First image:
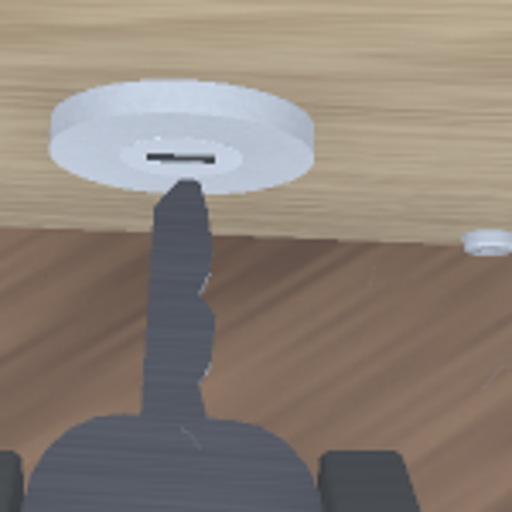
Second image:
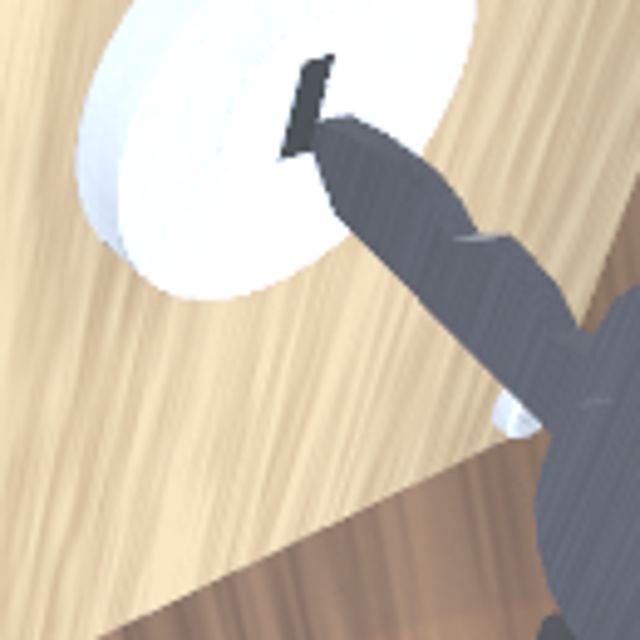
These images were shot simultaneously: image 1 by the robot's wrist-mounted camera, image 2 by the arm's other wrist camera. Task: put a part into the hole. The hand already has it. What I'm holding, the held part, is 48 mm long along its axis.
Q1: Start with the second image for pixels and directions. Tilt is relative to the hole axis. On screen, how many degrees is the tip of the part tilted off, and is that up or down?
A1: 4°, up

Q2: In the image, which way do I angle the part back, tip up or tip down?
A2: Tip down

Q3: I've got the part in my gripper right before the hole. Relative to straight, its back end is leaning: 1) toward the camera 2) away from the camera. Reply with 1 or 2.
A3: 1

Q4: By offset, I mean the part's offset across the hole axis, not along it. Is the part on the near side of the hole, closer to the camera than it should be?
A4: Yes
